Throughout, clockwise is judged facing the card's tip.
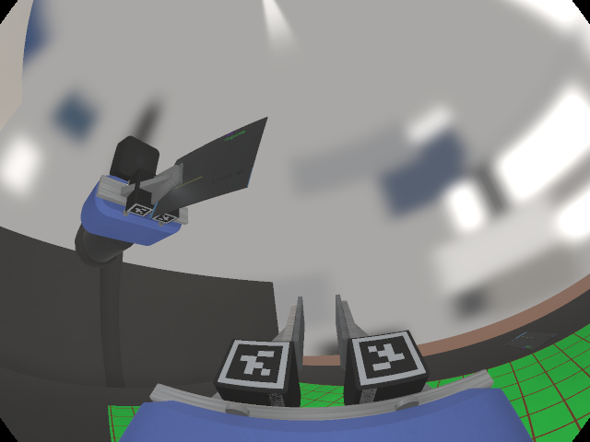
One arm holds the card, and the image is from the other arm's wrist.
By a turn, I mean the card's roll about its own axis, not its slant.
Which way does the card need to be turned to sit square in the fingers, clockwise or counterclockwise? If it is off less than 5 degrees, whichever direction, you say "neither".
counterclockwise
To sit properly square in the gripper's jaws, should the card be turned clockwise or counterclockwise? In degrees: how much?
counterclockwise, 15.9 degrees
